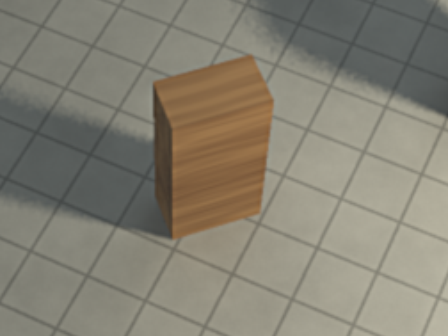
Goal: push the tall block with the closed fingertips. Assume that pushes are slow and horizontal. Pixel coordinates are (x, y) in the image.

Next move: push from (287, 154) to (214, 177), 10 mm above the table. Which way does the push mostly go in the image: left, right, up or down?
left

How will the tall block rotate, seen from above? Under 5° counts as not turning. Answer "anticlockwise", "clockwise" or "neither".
anticlockwise
